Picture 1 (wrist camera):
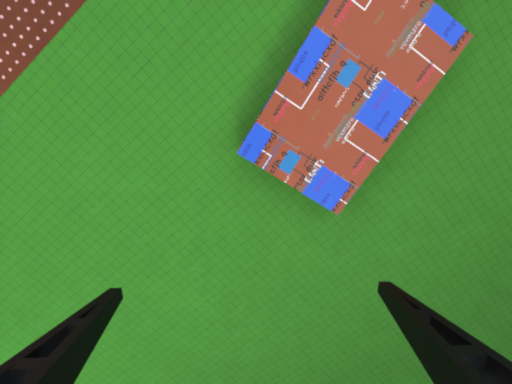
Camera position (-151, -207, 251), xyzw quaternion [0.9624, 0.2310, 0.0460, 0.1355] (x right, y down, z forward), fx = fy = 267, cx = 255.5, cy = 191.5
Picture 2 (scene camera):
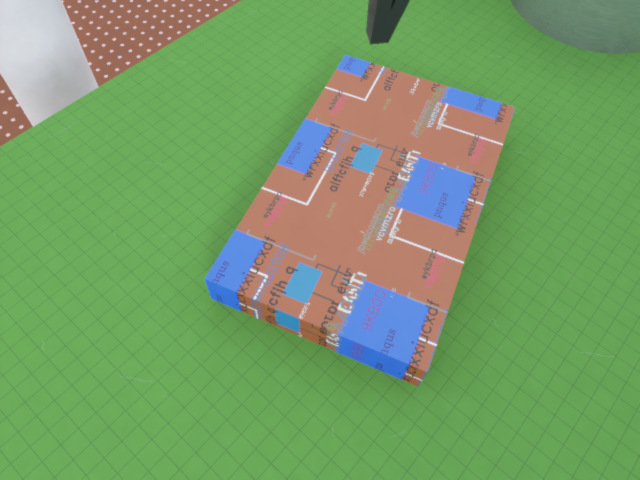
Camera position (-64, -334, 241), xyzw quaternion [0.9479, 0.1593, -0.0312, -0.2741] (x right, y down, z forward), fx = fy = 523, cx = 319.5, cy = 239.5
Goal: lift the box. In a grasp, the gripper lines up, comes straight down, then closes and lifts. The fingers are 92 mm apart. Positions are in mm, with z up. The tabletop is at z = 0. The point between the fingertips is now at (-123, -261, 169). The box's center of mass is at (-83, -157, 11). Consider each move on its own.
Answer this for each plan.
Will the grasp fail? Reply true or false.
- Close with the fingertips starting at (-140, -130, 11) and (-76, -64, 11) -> true
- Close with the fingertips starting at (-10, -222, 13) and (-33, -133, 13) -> true
